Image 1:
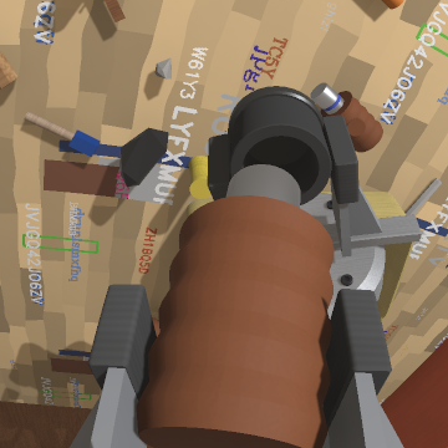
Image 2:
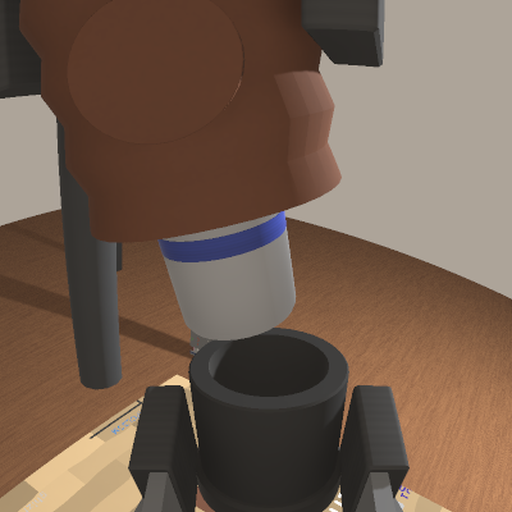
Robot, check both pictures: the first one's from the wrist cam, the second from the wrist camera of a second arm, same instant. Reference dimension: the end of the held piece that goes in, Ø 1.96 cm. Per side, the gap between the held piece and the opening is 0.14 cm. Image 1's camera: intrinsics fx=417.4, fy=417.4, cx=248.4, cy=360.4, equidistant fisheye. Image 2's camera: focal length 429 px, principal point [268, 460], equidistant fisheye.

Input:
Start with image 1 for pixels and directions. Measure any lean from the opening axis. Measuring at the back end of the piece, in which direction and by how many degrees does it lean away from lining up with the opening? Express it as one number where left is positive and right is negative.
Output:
+7.5°
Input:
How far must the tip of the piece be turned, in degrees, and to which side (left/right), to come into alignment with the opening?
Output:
7.5 degrees, left
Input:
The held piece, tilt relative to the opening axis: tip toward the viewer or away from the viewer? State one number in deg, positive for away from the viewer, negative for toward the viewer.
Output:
-9.0
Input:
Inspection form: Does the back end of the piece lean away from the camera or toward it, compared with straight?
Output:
The back end leans 9.0° away from the camera.
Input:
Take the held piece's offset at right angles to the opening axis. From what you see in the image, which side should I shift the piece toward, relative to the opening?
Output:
The right
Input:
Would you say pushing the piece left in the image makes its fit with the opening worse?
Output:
Yes
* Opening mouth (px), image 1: [280, 169]
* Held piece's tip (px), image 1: [264, 190]
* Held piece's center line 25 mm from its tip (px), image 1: [254, 261]
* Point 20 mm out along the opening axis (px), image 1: [284, 208]
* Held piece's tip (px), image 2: [240, 308]
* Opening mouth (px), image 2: [268, 362]
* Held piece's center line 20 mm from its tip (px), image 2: [215, 201]
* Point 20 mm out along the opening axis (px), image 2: [268, 258]
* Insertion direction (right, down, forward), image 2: [0.00, 0.72, 0.70]
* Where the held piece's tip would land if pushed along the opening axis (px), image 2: [242, 360]
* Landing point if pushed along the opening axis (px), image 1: [263, 170]
